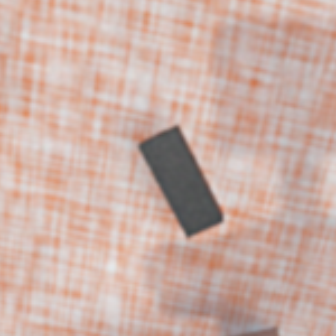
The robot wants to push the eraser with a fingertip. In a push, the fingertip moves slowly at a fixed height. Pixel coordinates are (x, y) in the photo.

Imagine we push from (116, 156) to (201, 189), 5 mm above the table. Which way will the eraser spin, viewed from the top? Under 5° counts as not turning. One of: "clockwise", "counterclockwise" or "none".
clockwise
